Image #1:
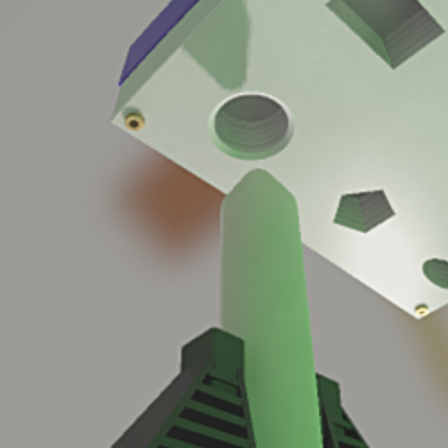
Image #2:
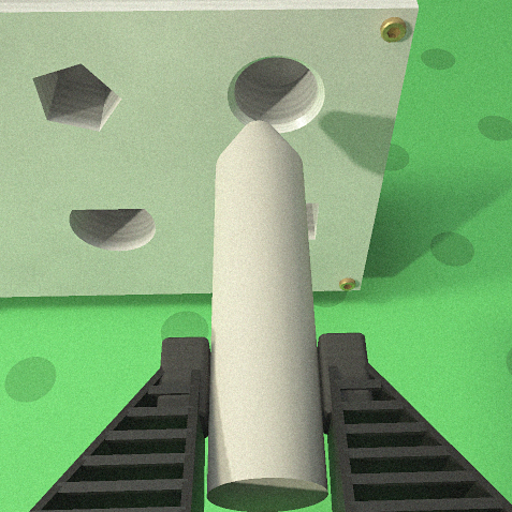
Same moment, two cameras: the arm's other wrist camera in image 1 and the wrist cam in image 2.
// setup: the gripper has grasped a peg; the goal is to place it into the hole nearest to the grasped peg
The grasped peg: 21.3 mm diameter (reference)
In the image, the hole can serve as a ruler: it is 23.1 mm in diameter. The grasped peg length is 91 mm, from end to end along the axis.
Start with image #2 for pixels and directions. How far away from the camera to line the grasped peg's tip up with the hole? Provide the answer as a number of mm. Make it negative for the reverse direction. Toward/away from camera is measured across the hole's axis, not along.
+3.0

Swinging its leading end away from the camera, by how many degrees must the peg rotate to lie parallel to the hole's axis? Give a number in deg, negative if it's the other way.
+1

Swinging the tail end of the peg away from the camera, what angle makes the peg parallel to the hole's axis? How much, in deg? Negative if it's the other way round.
-1

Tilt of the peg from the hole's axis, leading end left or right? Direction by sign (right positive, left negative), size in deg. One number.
0
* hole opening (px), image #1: (251, 127)
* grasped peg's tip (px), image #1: (257, 179)
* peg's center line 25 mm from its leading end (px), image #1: (260, 242)
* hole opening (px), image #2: (276, 96)
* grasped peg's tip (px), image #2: (258, 132)
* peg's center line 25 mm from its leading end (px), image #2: (260, 208)
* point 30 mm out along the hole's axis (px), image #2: (280, 176)
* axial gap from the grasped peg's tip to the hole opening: 17.4 mm
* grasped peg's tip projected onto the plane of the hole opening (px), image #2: (257, 88)
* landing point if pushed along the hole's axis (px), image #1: (257, 141)

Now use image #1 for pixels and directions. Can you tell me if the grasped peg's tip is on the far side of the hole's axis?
yes
